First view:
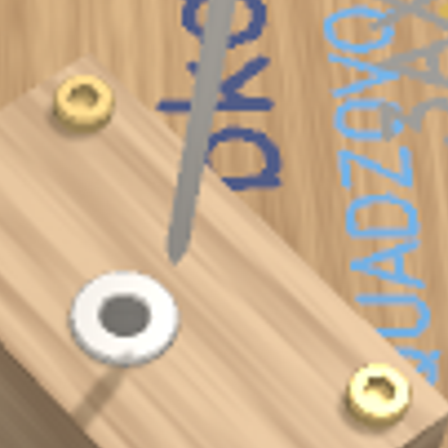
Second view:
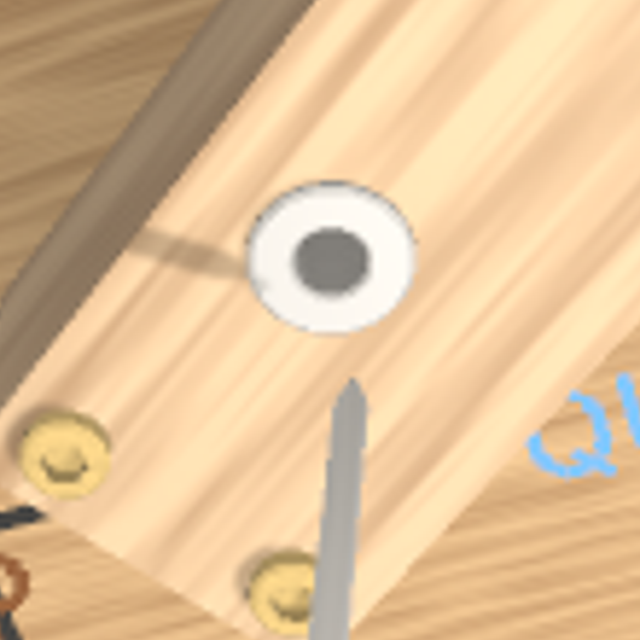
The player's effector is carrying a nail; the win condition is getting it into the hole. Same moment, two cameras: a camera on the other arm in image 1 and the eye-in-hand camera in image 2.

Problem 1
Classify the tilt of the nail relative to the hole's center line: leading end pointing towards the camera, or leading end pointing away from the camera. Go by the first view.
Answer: Away
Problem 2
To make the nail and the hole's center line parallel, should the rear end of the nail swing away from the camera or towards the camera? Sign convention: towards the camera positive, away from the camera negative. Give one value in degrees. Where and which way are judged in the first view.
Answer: -5
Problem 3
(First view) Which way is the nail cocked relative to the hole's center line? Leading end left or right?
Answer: Left
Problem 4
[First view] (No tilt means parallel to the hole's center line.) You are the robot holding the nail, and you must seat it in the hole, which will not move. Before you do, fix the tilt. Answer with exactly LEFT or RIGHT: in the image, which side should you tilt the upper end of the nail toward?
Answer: LEFT
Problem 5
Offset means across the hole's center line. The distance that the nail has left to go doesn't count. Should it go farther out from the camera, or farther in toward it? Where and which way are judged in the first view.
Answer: Farther in toward the camera, 1 mm.
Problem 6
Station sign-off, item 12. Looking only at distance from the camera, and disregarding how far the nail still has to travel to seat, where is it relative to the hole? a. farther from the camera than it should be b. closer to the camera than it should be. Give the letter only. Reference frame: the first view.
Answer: a
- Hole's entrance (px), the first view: (124, 314)
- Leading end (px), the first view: (173, 264)
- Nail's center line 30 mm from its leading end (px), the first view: (208, 75)
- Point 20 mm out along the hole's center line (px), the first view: (137, 189)
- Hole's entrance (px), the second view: (330, 264)
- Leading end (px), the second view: (353, 378)
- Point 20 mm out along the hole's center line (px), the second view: (336, 417)
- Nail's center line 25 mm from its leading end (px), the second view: (330, 619)
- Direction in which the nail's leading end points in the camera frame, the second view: [0.20, -0.51, 0.84]
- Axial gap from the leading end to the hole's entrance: 8 mm
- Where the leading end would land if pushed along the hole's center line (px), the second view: (350, 319)
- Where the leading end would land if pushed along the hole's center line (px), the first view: (167, 313)
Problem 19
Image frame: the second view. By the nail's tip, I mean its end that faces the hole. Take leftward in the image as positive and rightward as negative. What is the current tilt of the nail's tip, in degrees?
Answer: -4°
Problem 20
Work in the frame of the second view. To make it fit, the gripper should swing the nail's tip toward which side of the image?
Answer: Left
